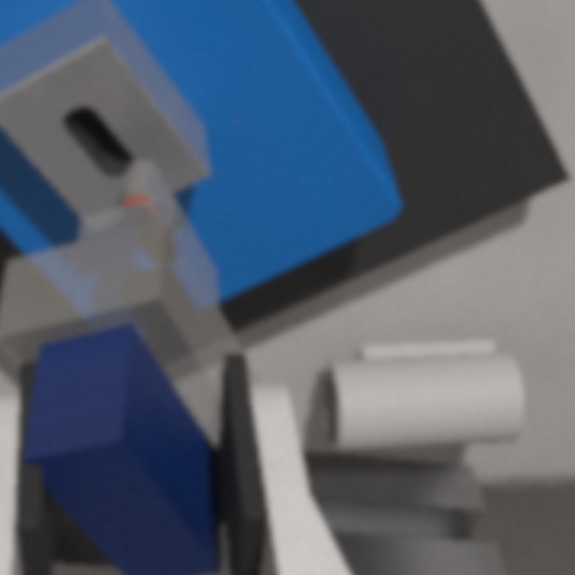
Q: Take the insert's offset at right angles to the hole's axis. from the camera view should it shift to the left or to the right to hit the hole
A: to the left
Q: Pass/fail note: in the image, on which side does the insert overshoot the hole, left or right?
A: Right
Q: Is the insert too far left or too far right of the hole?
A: right
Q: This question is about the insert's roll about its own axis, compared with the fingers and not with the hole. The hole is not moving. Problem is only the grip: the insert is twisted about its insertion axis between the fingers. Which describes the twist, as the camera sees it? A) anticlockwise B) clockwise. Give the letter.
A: A
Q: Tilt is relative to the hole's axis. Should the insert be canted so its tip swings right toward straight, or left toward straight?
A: Left
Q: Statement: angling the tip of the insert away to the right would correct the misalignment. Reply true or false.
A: false
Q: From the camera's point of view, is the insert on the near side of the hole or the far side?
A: The far side.
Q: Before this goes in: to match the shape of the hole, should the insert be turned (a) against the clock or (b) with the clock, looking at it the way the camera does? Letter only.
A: a
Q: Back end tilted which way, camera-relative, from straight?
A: Away from the camera.
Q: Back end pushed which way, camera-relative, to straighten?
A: Toward the camera.
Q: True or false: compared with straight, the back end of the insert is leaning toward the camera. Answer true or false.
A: false
